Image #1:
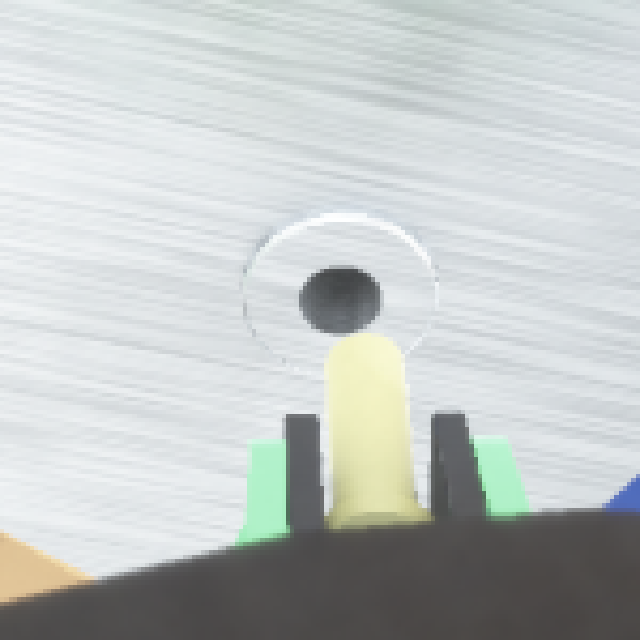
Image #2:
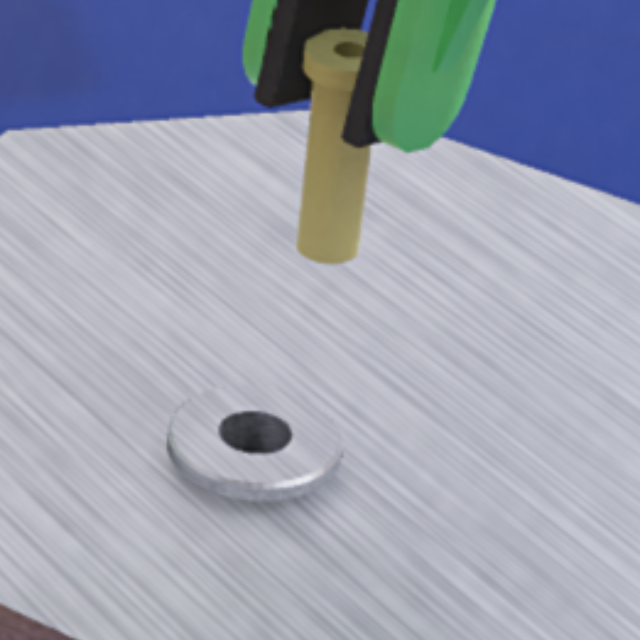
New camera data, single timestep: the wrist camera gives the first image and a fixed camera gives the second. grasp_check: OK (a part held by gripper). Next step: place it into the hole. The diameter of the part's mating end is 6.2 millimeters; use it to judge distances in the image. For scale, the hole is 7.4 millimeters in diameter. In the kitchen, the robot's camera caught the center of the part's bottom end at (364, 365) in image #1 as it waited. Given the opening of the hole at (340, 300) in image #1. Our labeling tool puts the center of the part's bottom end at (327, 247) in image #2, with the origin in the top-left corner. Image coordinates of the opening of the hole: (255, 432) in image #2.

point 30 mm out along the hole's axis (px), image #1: (354, 531)
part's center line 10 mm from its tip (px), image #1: (370, 448)
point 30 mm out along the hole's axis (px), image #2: (281, 172)
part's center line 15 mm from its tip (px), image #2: (343, 111)
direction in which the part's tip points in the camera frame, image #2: [-0.02, 0.81, 0.59]
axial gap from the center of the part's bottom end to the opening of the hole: 19.0 mm
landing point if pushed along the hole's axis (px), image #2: (309, 406)
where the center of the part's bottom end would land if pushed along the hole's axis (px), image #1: (354, 230)

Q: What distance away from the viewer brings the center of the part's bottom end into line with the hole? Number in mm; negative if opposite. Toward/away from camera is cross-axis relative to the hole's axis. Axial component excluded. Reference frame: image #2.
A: -5.4

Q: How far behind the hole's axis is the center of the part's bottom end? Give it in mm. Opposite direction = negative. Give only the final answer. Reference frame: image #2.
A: 5.4

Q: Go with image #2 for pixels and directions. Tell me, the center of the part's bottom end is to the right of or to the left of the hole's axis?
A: right

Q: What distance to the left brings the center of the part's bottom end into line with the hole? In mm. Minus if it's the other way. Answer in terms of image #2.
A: 5.1

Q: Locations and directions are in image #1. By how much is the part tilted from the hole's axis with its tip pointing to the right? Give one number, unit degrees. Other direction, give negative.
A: 0.0
